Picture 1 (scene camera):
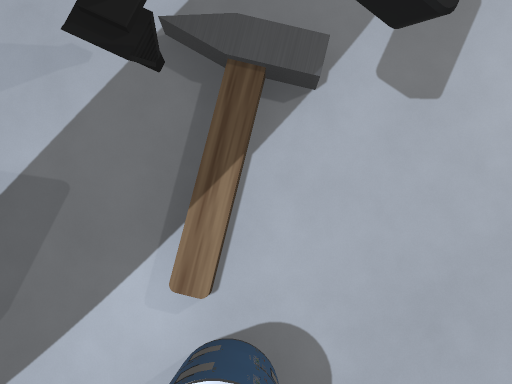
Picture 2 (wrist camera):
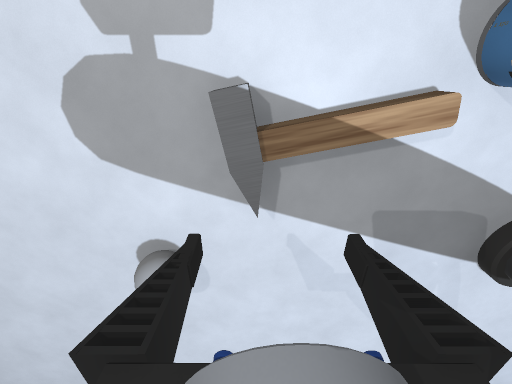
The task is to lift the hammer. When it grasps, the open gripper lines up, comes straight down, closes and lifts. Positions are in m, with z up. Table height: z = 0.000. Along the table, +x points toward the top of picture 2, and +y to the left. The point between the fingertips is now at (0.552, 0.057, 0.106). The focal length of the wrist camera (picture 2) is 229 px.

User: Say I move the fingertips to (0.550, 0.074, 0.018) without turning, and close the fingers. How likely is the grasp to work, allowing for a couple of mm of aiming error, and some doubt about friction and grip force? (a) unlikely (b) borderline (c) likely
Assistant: b

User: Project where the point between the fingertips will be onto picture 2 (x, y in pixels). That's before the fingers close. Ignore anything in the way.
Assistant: (246, 180)

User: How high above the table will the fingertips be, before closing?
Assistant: 0.018 m

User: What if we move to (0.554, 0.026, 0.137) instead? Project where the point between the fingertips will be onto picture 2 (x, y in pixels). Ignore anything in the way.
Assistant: (353, 291)

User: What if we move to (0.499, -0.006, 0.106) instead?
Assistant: (369, 310)
